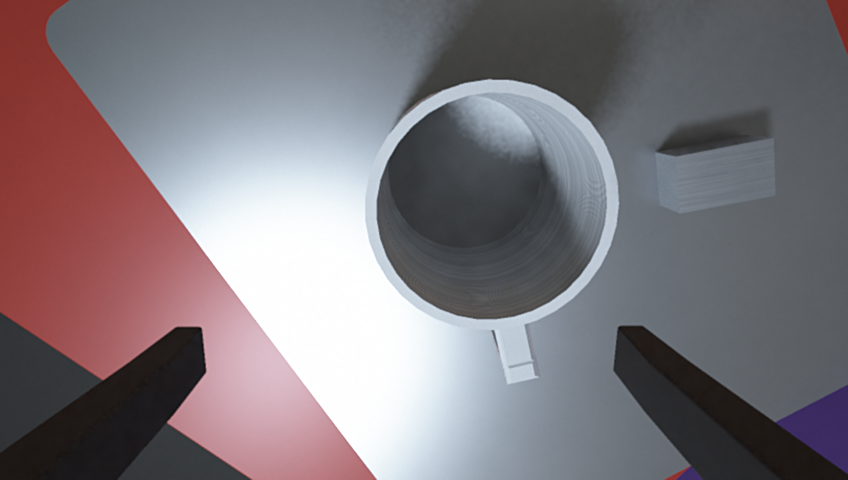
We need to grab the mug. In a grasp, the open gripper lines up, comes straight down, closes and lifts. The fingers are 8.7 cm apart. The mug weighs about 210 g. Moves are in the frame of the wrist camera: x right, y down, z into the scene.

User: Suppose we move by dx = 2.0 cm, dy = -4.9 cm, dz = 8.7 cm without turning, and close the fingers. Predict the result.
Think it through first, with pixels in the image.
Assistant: Open fingertips: [353, 169] and [586, 170]
Their height above the table: 4.7 cm
Way in: clear.
The fingers overlap it by 4.2 cm from their tips.
Width at the pads: 7.5 cm
Once gripped, the pads press on it head-on.
Weight: about 210 g
Center of mass: [476, 201], 1.4 cm horizontally from the middle of where it's gripped
The pads can hold that.
Answer: It's held firmly, and lifts cleanly.

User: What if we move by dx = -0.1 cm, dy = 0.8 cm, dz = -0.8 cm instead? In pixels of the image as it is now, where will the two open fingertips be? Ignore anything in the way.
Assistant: [183, 400] and [627, 398]

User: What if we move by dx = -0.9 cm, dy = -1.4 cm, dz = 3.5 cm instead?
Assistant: [221, 274] and [537, 274]

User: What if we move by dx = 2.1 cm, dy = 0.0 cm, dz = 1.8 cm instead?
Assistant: [320, 335] and [675, 334]

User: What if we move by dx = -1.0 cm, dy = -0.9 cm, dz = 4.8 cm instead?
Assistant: [237, 287] and [527, 287]
